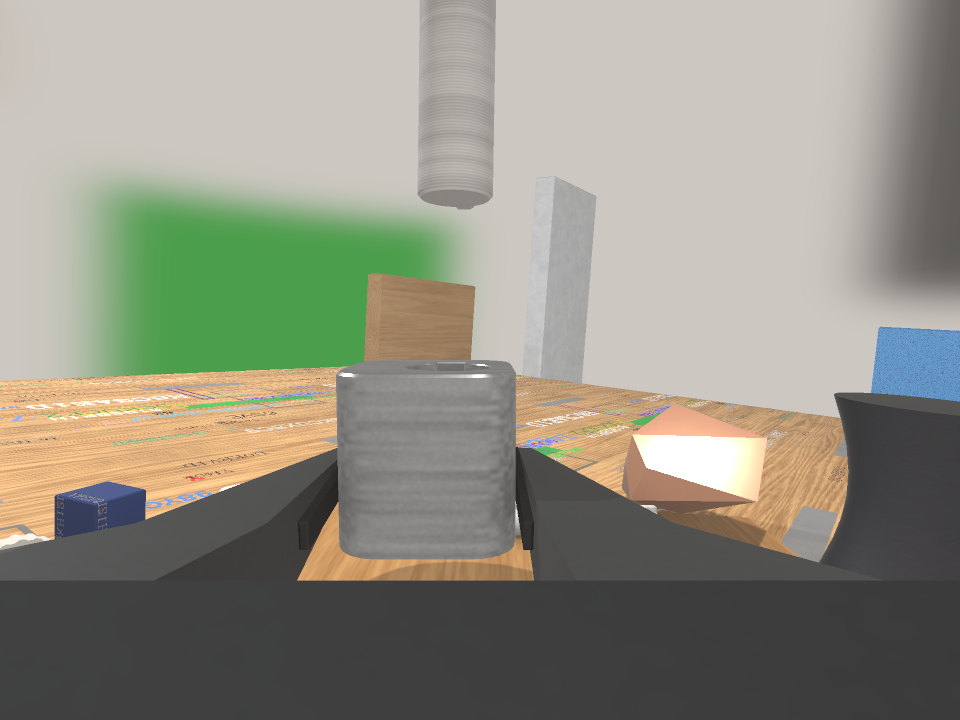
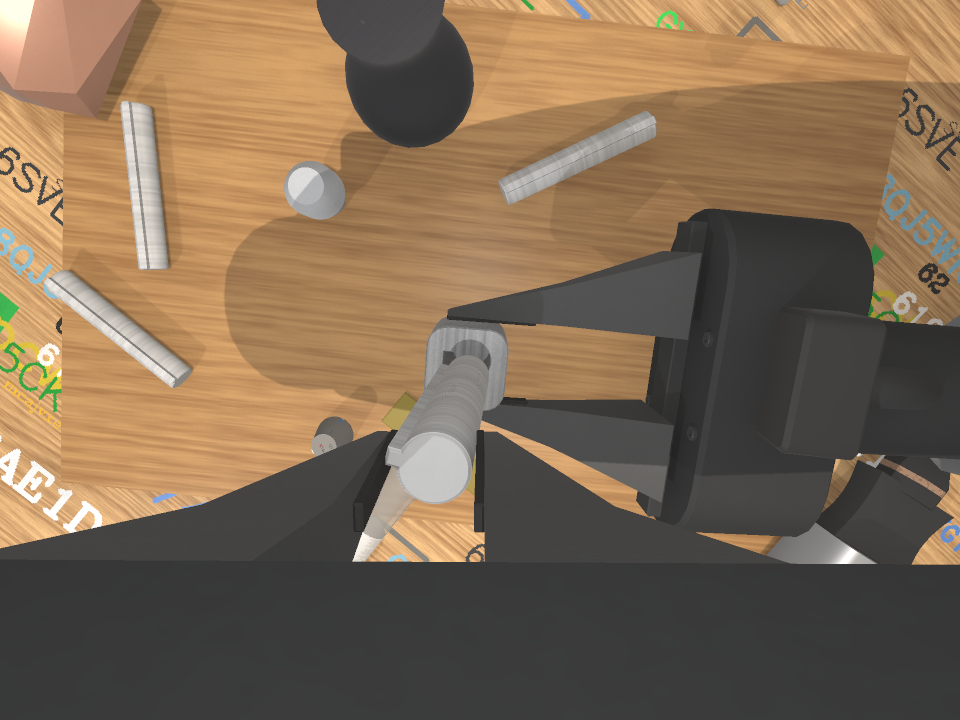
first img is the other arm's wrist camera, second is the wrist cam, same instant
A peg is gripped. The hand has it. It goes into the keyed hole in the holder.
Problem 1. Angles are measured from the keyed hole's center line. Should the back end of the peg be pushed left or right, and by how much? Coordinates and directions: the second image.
Right, 2.8°
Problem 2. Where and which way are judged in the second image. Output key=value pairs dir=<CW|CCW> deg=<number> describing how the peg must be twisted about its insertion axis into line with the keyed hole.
dir=CCW deg=10.0
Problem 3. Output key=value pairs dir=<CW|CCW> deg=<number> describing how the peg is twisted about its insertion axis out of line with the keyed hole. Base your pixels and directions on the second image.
dir=CW deg=10.0
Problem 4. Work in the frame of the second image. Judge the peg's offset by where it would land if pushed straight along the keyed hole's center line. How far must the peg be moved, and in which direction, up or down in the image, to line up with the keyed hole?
1.3 mm down
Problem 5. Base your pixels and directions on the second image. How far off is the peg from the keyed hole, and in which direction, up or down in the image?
1.3 mm up
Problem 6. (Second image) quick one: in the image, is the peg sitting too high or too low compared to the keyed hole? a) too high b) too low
a
